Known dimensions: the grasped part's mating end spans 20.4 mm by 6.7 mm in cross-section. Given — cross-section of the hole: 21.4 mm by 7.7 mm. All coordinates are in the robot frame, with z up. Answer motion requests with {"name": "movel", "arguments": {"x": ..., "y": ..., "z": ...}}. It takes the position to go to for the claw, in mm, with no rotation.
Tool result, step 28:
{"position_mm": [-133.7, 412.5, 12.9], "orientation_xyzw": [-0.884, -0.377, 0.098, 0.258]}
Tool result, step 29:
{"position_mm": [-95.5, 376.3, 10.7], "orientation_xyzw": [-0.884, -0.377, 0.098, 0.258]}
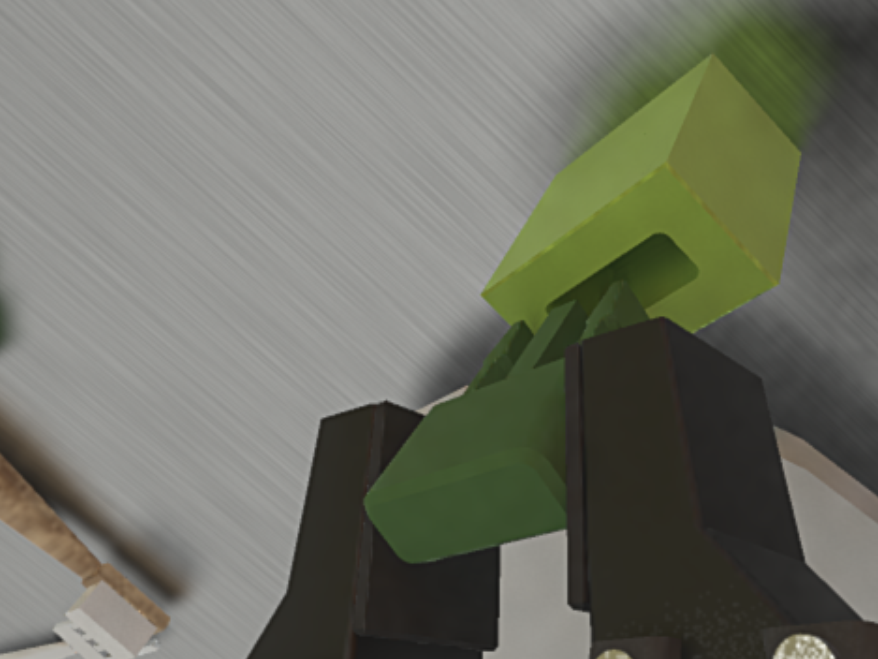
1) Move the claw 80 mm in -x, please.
{"name": "movel", "arguments": {"x": -175.5, "y": 376.3, "z": 10.7}}
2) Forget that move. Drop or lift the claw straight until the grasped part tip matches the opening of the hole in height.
{"name": "movel", "arguments": {"x": -95.5, "y": 376.3, "z": 9.2}}
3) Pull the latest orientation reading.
[-0.884, -0.377, 0.098, 0.258]
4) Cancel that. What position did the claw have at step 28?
[-133.7, 412.5, 12.9]
